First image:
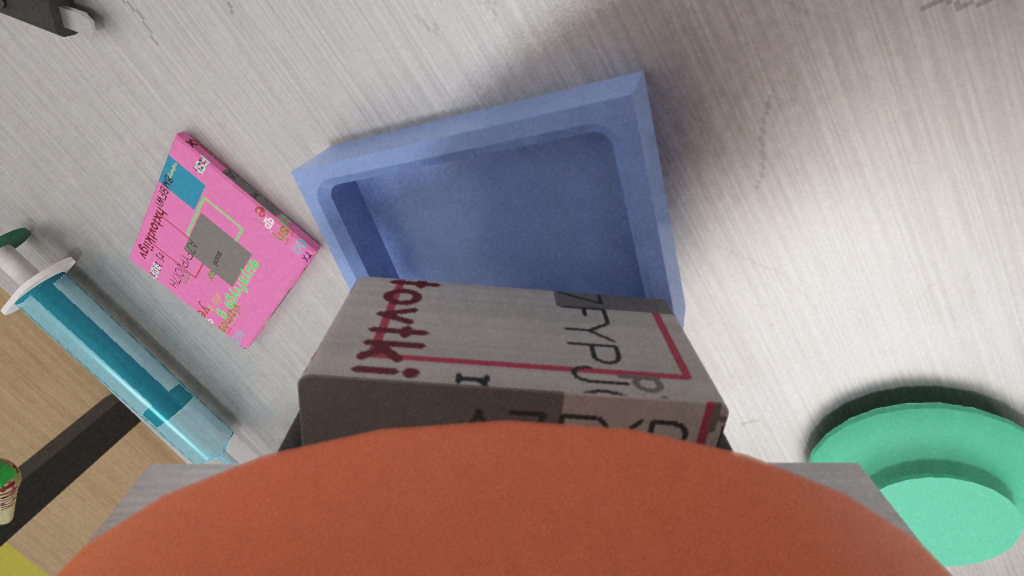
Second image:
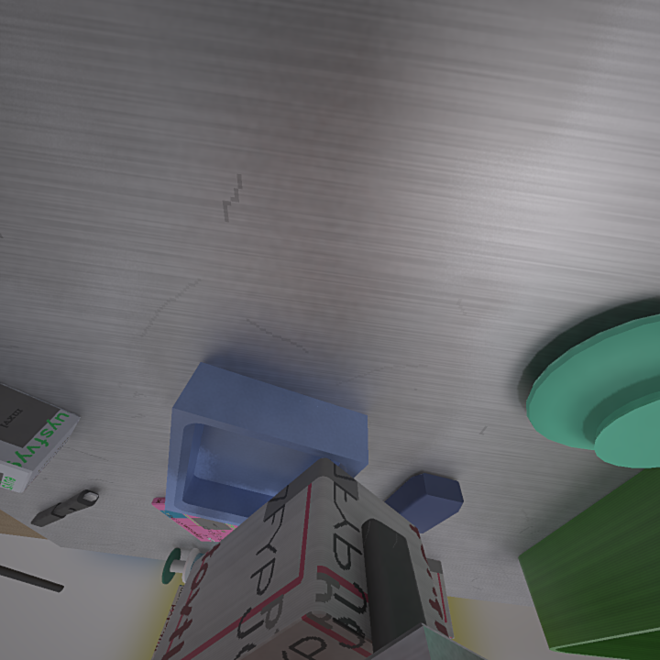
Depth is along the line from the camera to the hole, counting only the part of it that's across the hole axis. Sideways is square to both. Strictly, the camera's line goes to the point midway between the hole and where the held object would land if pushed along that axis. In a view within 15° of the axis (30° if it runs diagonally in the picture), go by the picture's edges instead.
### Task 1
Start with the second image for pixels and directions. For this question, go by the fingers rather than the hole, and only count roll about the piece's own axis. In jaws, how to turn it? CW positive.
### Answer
-4.8°
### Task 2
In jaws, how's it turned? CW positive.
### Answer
+4.8°
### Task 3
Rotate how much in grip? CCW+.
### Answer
+4.8°
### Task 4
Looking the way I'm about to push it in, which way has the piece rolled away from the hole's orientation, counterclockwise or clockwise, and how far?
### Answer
Clockwise, 21.2°.
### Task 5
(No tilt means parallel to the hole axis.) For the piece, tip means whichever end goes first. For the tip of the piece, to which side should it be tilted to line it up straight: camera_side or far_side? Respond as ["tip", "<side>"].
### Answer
["tip", "camera_side"]
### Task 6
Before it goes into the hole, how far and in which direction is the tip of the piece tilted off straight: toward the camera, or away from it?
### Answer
20.0° away from the camera
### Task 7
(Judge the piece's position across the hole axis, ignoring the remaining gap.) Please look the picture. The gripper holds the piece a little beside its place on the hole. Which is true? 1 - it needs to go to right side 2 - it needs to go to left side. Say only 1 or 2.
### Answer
2
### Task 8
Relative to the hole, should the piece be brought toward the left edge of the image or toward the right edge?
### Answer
It should be brought toward the left edge.
